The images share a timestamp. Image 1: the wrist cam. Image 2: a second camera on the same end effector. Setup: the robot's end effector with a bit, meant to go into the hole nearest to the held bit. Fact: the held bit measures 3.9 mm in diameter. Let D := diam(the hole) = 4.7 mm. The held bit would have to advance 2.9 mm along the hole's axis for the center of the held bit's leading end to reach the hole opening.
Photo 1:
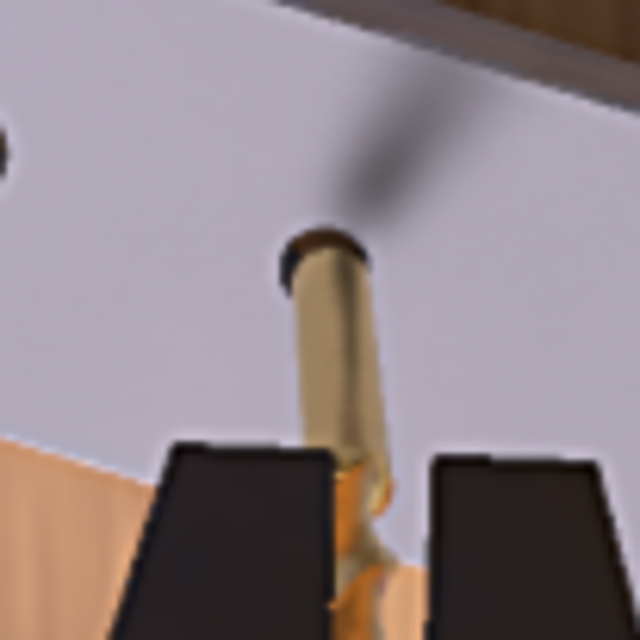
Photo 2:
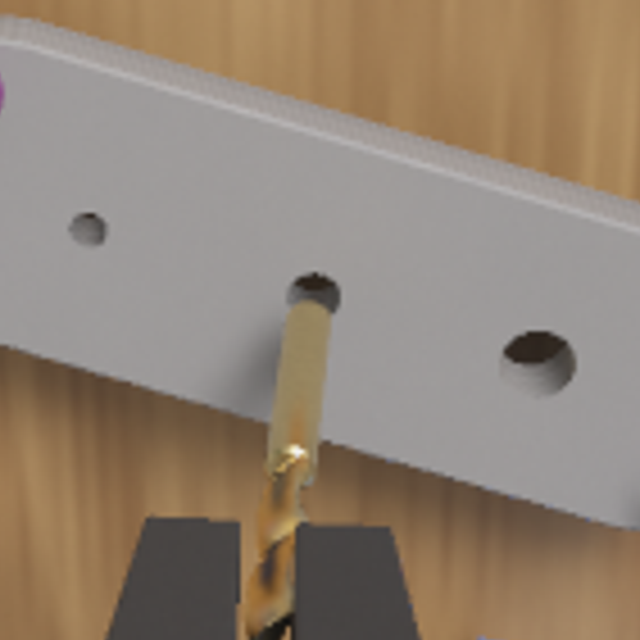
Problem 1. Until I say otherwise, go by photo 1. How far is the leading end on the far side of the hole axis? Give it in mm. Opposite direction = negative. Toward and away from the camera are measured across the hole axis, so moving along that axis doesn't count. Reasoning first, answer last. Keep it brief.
Photo 1: leading end at [331, 282], hole at [324, 269]
Photo 2: leading end at [308, 320], hole at [313, 297]
Let g be the gap along the axis, d the offset away from photo 1's camera, and s the offset to the right in photo 1
s ≈ 0.4 mm
In photo 1 it looks 0.6 mm out along the axis: 0.41 g + 0.91 d = 0.6
In photo 2 it looks 1.9 mm out along the axis: 0.45 g - 0.89 d - 0.08 s = 1.9
Solving: g = 3.0 mm, d = -0.7 mm
Answer: -0.7

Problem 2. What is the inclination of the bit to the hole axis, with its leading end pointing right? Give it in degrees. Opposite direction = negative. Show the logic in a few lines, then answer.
Leading end at [331, 282]
30 mm back along its center line: [354, 559]
If it were straight, that would be at [310, 579]
The difference has a component of 42.7 px right
At about 23.95 px/mm, that's 42.7 / 23.95 = 1.8 mm
Its back end leans asin(1.8 / 30) = 3° that way, so its leading end points left
Answer: -3

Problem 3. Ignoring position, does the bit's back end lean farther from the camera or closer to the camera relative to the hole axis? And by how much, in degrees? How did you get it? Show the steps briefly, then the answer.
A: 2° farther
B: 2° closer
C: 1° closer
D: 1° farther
Leading end at [331, 282]
30 mm back along its center line: [354, 559]
If it were straight, that would be at [310, 579]
The difference has a component of 23.3 px closer to the camera
At about 21.28 px/mm, that's 23.3 / 21.28 = 1.1 mm
Its back end leans asin(1.1 / 30) = 2° that way, so its leading end points farther from the camera
Answer: B

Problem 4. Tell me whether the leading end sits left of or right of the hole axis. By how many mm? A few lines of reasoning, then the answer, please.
Leading end at [331, 282], hole at [324, 269]
Gap along the axis ≈ 2.9 mm
Pushed straight in, it lands at [333, 258]
Its miss has a component of 7.8 px right
Scale that way ≈ 19.93 px/mm
Offset = 7.8 / 19.93 = 0.4 mm
Answer: Right, 0.4 mm
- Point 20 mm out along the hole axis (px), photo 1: [310, 451]
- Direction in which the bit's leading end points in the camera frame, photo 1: [0.03, -0.28, 0.96]
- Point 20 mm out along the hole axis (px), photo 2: [314, 414]
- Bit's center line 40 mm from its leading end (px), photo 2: [272, 605]
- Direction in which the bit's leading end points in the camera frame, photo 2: [0.15, -0.43, 0.89]
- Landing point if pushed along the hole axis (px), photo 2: [308, 304]

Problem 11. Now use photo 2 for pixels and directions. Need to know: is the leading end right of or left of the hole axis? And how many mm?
Left, 0.4 mm

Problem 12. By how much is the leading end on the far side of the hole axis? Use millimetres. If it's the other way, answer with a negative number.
0.6

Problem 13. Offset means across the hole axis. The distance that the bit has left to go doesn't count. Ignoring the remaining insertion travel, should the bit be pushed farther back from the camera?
No.
